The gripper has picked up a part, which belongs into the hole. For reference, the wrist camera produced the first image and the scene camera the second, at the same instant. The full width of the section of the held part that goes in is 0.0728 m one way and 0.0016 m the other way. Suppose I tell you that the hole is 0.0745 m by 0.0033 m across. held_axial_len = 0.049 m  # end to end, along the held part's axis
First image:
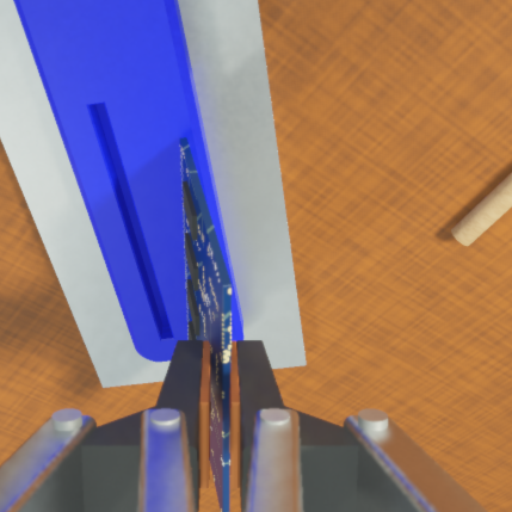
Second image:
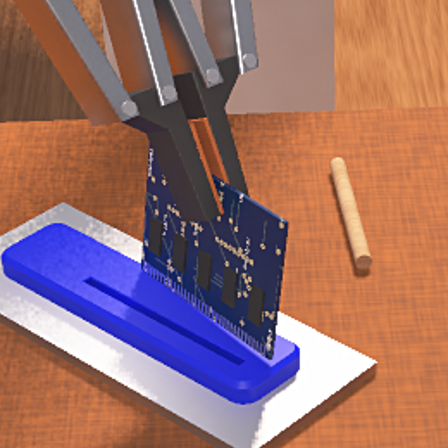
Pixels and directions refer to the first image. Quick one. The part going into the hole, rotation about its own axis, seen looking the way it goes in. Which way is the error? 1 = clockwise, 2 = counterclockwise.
1
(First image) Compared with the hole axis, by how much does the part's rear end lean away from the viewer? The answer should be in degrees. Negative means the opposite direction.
-2.4
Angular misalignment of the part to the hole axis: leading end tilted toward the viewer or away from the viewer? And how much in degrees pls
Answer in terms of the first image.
Away, 2.4°
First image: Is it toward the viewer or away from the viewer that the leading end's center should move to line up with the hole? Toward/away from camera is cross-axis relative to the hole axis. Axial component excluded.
Toward
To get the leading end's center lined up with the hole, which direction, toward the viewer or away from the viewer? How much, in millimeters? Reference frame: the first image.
Toward, 6.1 mm
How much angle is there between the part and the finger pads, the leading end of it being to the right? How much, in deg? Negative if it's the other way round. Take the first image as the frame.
-11.0
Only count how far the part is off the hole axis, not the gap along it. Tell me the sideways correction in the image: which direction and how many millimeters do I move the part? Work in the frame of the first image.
Left, 13.2 mm
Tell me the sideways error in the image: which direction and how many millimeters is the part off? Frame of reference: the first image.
Right, 13.2 mm
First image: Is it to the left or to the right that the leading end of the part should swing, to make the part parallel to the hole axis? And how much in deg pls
Right, 10.5°
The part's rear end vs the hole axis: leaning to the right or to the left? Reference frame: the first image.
Right
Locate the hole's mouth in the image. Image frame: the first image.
(136, 237)
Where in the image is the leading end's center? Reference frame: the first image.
(187, 262)
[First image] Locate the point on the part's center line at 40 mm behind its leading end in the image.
(217, 385)
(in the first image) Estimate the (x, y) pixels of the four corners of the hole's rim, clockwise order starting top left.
(88, 106), (103, 103), (173, 338), (161, 340)
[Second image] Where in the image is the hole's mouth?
(162, 319)
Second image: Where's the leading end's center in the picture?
(204, 312)
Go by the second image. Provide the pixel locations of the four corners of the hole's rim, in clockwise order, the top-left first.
(83, 280), (90, 276), (245, 359), (238, 364)
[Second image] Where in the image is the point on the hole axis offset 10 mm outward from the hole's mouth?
(159, 294)
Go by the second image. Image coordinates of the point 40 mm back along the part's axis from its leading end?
(214, 204)
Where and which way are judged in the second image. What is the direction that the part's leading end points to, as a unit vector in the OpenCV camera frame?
[-0.12, 0.84, 0.53]
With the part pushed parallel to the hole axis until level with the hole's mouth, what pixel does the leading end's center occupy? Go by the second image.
(204, 315)
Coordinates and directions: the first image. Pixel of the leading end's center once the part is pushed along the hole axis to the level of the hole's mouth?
(187, 260)
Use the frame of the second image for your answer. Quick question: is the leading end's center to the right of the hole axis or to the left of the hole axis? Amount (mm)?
Right, 14.5 mm
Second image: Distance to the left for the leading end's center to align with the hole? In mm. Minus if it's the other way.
14.5
